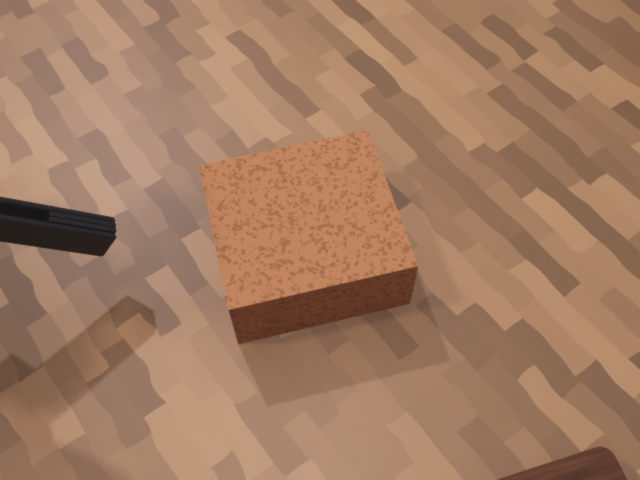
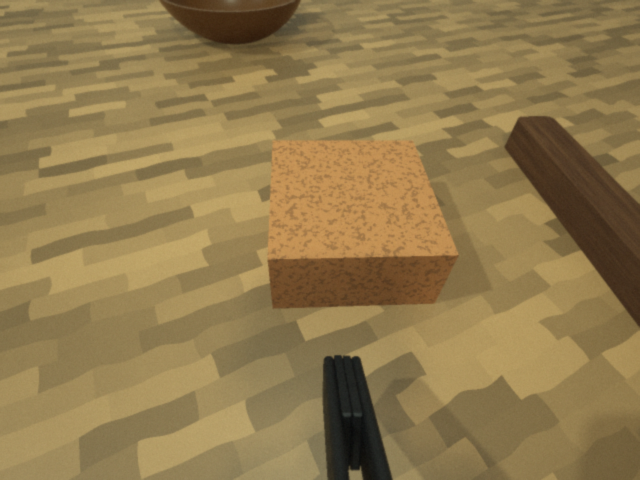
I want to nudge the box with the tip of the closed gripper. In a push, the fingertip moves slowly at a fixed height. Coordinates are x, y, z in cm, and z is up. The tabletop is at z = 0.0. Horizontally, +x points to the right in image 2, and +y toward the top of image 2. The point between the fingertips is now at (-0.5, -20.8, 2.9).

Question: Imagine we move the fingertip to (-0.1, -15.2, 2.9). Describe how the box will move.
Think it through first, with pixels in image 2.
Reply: The push goes from (341, 378) to (347, 244).
In image 2, it goes mostly up.
The center of mass is at (348, 217). Projected to the push's height, it's at (351, 199).
The push's line passes through the center of mass.
Pushing up, through the center of mass, slides it with almost no turn.
Answer: It slides along with almost no turn.
